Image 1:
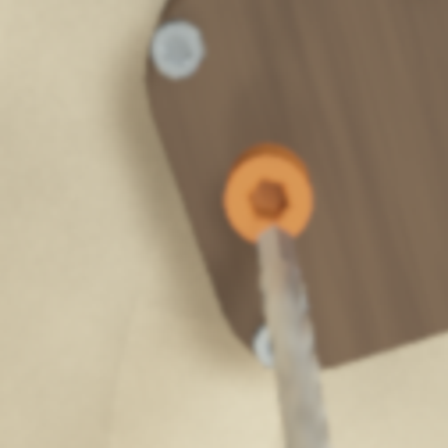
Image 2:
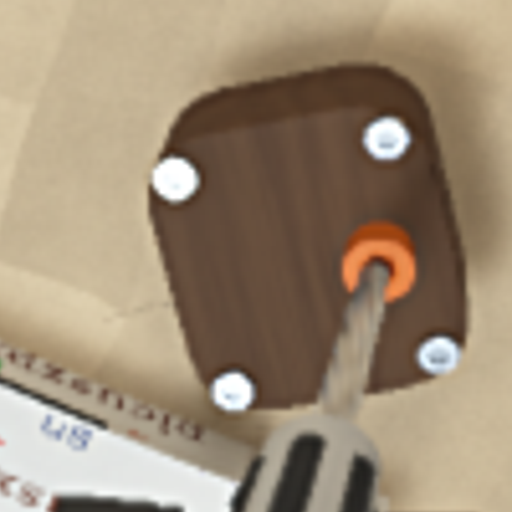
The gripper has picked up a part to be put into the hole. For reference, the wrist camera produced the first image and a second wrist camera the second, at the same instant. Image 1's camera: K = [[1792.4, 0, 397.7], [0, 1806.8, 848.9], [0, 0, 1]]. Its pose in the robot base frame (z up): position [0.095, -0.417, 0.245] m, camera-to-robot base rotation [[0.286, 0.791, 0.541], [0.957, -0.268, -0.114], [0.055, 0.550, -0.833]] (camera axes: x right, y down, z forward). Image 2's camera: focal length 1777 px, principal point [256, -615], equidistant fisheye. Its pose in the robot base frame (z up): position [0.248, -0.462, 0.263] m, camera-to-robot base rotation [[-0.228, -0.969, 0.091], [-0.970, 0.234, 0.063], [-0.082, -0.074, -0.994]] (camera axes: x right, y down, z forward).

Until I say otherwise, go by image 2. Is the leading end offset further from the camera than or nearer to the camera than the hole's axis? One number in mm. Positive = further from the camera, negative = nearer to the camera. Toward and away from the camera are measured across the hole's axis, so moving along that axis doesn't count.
-2.7
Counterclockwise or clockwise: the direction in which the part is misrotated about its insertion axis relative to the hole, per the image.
clockwise
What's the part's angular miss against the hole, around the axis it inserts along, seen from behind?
16 degrees clockwise
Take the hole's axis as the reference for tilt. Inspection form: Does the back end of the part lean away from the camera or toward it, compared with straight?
The back end leans 8° toward the camera.
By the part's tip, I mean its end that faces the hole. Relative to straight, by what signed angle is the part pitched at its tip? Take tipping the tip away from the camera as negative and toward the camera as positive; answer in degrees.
-8°
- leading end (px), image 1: [275, 242]
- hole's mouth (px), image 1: [268, 201]
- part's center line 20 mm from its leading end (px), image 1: [288, 321]
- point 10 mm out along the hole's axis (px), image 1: [268, 223]
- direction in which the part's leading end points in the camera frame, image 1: [-0.12, -0.66, 0.74]
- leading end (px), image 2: [374, 276]
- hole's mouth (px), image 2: [378, 270]
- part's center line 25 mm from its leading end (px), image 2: [359, 329]
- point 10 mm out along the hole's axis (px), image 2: [377, 300]
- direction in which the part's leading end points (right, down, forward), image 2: [0.14, 0.22, 0.97]
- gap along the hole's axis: 7.8 mm
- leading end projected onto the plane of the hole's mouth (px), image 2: [375, 253]
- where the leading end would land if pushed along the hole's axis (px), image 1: [275, 224]
